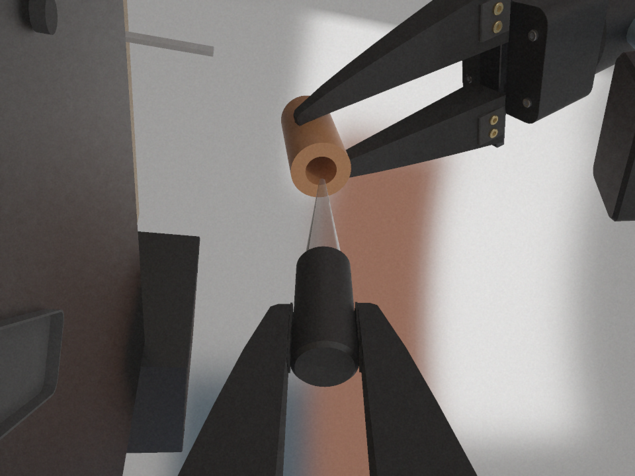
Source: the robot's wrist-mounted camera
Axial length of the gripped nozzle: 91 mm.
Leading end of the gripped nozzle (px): (322, 181)
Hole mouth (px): (321, 171)
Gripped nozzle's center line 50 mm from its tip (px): (323, 260)
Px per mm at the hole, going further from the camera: 2.1
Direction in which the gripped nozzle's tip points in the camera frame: [0.00, -0.59, 0.81]
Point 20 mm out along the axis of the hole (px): (328, 194)
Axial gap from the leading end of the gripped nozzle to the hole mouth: 19.7 mm
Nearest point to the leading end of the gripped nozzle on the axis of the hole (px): (328, 194)
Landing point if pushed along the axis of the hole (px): (315, 158)
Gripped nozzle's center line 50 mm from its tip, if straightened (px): (345, 261)
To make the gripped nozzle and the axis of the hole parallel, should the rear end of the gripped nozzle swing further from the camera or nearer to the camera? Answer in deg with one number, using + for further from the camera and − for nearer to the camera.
3
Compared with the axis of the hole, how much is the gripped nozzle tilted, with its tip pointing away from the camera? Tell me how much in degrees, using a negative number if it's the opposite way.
3
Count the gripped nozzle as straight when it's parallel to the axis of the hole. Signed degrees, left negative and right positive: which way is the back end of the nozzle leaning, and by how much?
-7°
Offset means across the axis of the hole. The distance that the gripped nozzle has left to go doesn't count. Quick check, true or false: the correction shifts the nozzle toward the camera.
False
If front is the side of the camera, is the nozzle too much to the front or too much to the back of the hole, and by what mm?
Too much to the front, 6.5 mm.
